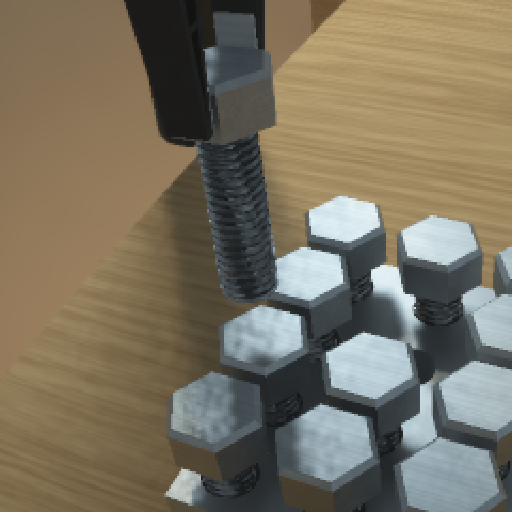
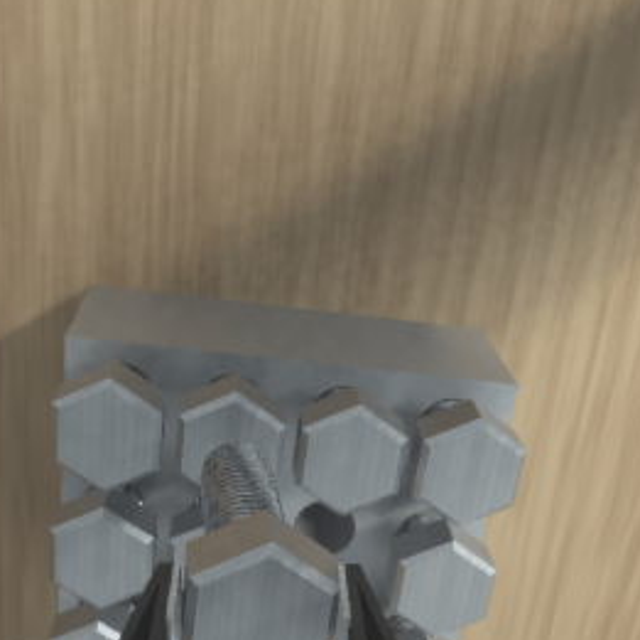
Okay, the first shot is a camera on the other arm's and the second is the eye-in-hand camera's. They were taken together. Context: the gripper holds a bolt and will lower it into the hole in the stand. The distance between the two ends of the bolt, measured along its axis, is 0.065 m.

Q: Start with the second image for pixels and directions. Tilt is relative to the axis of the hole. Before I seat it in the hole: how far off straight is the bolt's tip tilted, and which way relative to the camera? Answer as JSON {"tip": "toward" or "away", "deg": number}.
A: {"tip": "away", "deg": 2}

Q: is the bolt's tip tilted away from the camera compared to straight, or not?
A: yes

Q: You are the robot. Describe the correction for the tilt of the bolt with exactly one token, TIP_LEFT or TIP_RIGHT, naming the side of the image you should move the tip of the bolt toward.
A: TIP_RIGHT

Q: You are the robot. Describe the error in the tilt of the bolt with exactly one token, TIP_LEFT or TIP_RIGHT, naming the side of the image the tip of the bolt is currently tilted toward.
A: TIP_LEFT

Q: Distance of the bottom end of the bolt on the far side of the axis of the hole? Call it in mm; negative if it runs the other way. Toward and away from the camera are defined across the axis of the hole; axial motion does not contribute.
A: -39.0

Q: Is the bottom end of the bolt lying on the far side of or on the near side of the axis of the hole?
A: near side

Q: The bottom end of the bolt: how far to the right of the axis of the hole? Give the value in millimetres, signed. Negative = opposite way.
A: -20.2

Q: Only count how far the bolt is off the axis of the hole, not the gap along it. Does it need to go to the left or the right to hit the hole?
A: right

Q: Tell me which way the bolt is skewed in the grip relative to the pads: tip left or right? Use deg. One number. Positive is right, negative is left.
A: -5
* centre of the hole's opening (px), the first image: (408, 367)
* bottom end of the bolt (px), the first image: (250, 286)
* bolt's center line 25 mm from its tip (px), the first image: (237, 207)
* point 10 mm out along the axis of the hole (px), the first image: (407, 344)
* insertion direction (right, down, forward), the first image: [0.01, 0.78, 0.63]
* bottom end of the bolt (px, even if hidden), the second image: (236, 473)
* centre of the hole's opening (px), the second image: (324, 528)
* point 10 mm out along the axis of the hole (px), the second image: (326, 546)
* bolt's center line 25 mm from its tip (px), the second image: (244, 522)
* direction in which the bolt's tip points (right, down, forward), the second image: [-0.11, -0.44, 0.89]
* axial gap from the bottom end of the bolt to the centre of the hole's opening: 45.6 mm
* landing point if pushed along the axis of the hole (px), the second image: (238, 399)
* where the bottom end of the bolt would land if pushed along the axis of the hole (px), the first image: (270, 399)

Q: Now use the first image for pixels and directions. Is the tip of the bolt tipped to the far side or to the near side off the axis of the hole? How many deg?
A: 5 degrees to the near side

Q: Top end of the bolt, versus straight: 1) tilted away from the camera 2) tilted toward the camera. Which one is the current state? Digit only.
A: 1

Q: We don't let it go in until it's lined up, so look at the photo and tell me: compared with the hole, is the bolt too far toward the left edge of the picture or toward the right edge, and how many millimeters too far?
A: Toward the left edge, 43.2 mm
